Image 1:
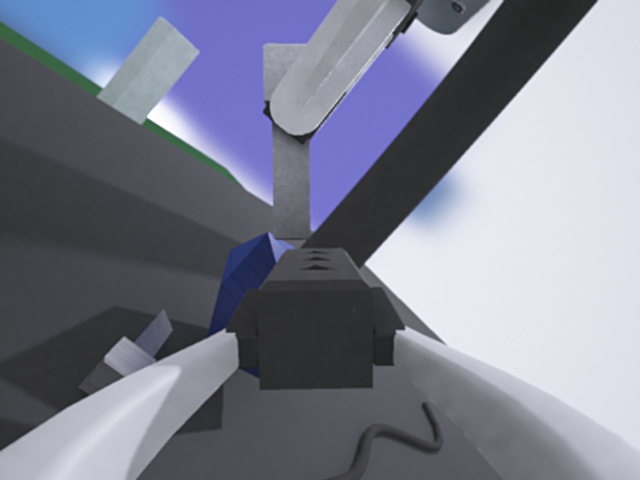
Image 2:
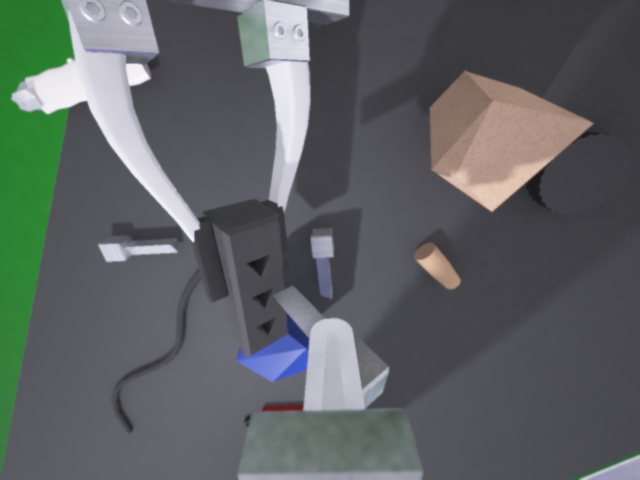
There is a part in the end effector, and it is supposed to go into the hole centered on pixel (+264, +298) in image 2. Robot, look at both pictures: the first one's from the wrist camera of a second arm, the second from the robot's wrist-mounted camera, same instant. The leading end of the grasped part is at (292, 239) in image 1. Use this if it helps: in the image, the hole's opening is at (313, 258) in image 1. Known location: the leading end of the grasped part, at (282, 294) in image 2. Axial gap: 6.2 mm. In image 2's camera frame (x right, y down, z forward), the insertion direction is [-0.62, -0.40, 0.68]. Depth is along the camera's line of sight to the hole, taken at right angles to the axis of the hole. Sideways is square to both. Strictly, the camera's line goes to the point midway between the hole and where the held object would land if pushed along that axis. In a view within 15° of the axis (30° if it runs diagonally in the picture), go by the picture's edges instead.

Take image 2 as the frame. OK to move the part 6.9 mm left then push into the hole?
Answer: No. Tilt the part's rear end 3.8 degrees closer to the camera, pivoting on its tip. Then make that move, and push it straight in.

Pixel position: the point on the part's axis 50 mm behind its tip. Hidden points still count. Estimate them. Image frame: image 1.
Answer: (290, 72)

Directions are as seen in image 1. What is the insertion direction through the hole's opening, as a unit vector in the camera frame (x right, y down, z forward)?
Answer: [0.01, 1.00, 0.08]

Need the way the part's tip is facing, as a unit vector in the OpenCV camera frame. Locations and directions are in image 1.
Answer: [0.01, 1.00, 0.01]

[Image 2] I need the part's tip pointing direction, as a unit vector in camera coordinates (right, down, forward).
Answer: [-0.62, -0.46, 0.64]

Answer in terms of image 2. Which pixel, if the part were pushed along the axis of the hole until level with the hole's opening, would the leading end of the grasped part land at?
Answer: (275, 287)

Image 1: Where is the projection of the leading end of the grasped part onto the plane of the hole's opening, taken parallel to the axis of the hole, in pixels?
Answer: (292, 260)

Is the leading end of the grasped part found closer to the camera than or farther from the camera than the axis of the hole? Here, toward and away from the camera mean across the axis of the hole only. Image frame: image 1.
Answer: Closer

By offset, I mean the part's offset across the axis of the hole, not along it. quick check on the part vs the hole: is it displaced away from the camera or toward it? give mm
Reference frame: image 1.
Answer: toward the camera, 2.7 mm
